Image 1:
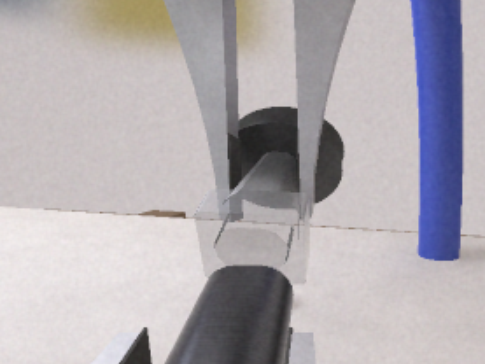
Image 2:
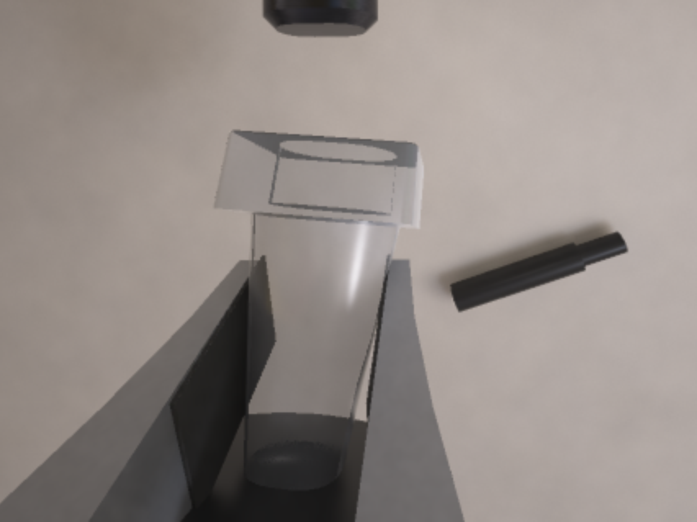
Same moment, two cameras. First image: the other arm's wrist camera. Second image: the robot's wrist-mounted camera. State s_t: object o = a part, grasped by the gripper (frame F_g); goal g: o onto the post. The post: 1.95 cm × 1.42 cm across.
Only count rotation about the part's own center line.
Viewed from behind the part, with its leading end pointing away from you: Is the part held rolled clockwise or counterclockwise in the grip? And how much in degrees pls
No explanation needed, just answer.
counterclockwise, 2°

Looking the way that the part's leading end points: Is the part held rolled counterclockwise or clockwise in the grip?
counterclockwise

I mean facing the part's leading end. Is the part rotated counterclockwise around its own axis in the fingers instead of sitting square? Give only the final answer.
no

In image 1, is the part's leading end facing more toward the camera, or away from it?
toward
